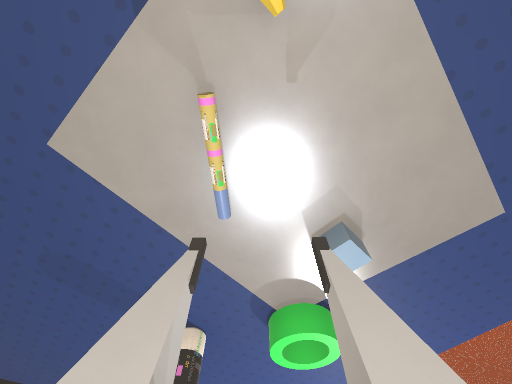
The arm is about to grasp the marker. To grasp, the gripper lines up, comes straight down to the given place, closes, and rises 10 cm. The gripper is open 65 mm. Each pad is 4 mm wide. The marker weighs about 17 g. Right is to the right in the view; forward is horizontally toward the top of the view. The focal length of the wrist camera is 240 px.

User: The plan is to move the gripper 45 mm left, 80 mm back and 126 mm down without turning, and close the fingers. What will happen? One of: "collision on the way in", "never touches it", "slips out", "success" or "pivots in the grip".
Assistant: never touches it

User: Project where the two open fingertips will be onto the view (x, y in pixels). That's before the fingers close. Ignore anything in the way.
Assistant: [195, 219] and [248, 219]

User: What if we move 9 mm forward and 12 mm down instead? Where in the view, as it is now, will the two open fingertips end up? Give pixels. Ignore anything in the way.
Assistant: [208, 217] and [309, 217]

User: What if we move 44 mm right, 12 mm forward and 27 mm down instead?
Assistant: [276, 201] and [370, 200]

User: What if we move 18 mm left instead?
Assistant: [177, 241] and [282, 240]

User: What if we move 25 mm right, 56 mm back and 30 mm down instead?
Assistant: [249, 266] and [326, 266]

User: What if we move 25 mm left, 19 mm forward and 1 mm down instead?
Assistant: [161, 215] and [272, 215]

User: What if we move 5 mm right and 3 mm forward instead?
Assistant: [214, 236] and [320, 236]

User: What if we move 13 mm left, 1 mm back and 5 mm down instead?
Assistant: [187, 236] and [289, 235]

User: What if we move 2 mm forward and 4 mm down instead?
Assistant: [207, 233] and [310, 233]
